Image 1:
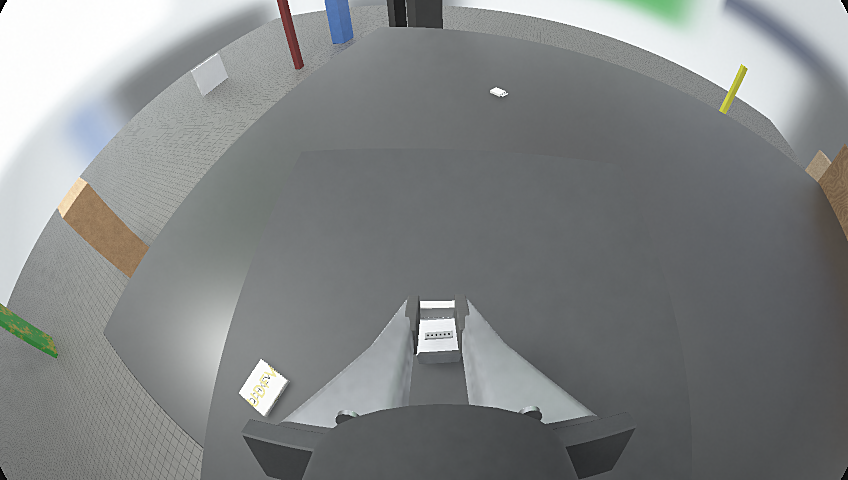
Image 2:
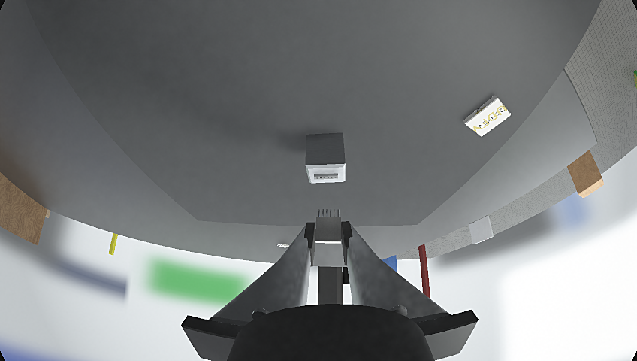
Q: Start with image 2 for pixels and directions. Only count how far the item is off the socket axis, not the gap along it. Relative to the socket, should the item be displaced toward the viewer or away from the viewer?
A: Toward the viewer

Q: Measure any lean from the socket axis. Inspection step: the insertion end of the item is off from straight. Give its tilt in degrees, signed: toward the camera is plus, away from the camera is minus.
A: -5.0°

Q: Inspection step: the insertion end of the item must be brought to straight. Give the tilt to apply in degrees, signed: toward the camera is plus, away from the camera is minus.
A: 5.0°

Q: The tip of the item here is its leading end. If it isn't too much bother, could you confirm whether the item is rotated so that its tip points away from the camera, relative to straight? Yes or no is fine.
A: Yes

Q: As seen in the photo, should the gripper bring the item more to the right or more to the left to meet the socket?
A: It should bring it more to the left.
